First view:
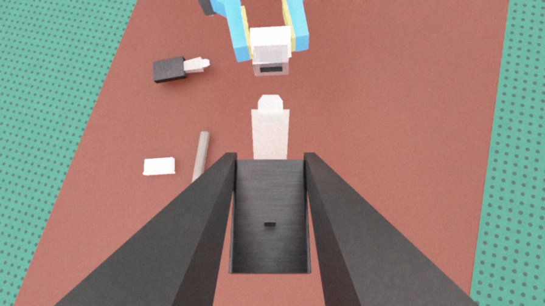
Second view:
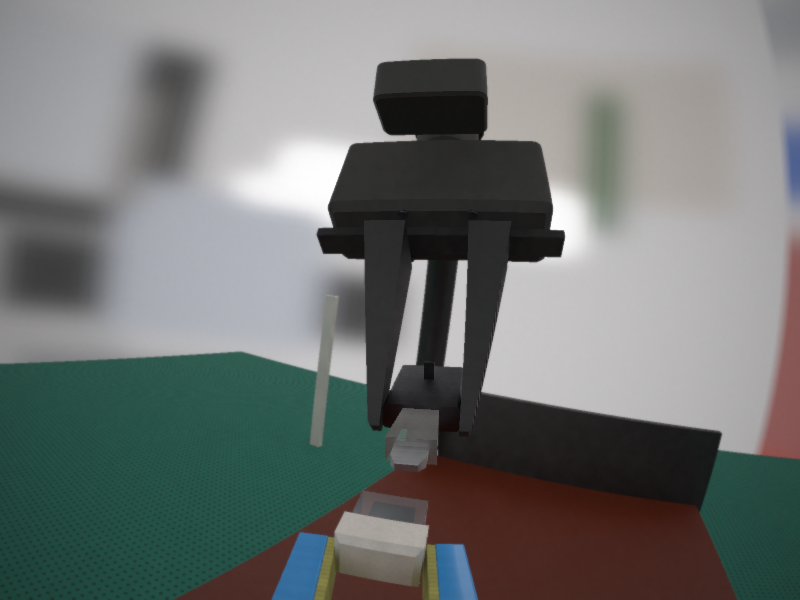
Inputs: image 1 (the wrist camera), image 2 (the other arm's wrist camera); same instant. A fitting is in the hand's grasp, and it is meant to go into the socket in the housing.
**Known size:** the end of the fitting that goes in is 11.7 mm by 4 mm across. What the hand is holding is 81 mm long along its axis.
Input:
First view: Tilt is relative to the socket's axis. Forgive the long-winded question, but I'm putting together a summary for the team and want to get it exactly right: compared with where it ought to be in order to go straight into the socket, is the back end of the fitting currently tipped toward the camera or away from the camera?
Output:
Toward

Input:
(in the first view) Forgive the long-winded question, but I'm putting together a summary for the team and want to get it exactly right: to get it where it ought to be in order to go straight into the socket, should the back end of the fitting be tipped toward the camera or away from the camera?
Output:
Away

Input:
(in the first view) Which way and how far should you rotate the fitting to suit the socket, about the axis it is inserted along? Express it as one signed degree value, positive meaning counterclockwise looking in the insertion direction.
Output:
+4°

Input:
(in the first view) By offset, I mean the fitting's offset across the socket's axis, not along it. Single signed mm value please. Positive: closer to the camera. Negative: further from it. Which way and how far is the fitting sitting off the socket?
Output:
3.3

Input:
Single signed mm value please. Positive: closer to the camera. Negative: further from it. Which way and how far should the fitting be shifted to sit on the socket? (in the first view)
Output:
-3.3
